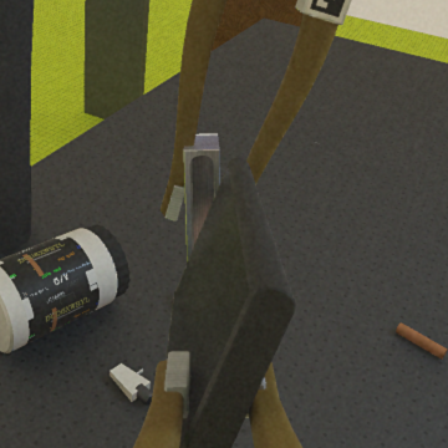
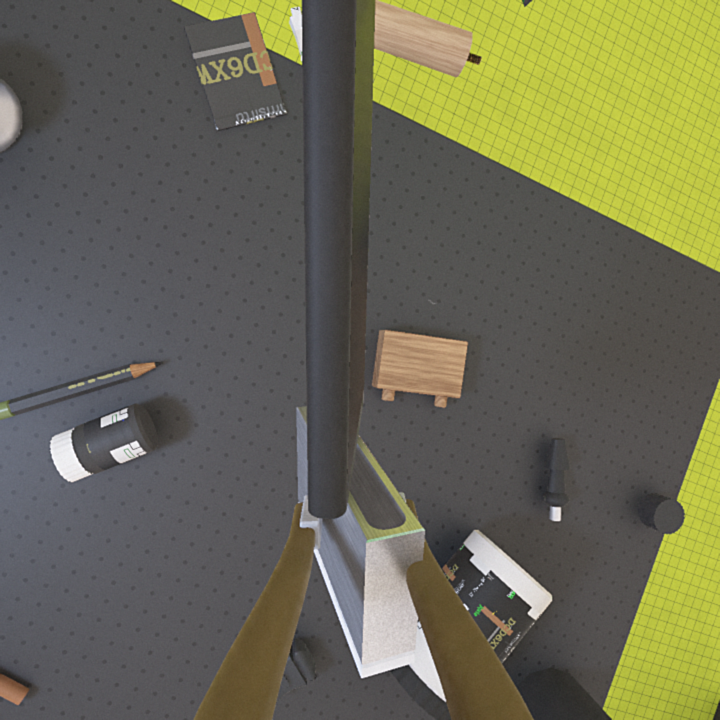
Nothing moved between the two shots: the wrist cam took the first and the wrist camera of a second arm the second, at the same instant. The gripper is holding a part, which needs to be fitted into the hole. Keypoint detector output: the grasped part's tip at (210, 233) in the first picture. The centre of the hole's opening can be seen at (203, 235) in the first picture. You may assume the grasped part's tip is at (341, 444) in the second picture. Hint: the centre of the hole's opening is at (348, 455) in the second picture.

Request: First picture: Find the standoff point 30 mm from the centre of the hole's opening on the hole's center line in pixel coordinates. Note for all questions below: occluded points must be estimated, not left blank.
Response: (203, 259)
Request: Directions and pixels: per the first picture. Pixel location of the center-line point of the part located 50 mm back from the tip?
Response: (211, 278)
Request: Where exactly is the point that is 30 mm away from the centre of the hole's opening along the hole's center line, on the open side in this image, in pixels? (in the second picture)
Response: (349, 361)
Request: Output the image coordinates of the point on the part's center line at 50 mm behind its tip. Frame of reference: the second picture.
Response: (343, 270)
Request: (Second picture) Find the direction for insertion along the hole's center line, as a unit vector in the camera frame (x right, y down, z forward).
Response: [-0.02, 0.94, 0.35]
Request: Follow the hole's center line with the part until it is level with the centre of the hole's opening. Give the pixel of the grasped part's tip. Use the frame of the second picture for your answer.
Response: (340, 461)
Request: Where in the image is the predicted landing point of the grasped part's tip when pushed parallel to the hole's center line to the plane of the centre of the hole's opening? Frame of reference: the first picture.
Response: (210, 229)
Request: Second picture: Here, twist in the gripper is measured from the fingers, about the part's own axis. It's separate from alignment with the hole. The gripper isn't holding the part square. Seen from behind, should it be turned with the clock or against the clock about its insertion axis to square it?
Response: It should be turned against the clock.
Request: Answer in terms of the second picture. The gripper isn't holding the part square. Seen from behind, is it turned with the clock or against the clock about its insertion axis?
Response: It's turned with the clock.
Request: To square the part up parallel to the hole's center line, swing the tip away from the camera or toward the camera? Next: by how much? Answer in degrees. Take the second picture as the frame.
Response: 0°
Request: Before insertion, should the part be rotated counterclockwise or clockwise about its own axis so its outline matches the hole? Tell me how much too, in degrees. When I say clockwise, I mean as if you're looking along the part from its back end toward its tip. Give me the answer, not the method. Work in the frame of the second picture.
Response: counterclockwise, 23°
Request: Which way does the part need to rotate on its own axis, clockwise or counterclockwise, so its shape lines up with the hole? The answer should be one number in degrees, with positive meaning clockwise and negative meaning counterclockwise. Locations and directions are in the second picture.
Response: -23
